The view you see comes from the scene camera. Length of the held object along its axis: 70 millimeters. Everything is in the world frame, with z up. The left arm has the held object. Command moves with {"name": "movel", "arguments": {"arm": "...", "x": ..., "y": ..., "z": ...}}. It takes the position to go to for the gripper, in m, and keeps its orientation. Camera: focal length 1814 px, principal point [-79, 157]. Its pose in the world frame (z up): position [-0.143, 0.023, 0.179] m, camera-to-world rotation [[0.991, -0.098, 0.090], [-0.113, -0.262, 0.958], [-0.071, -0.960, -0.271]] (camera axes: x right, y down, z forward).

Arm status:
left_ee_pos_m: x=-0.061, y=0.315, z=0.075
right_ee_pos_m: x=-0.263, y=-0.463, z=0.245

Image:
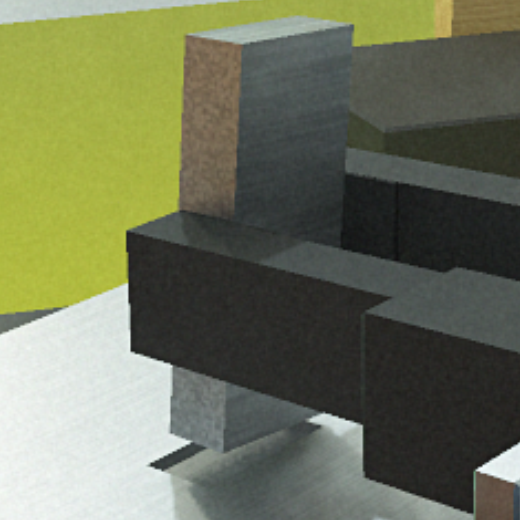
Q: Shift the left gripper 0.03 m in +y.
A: {"name": "movel", "arguments": {"arm": "left", "x": -0.061, "y": 0.345, "z": 0.075}}
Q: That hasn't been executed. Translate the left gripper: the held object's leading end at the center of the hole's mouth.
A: {"name": "movel", "arguments": {"arm": "left", "x": -0.064, "y": 0.314, "z": 0.071}}
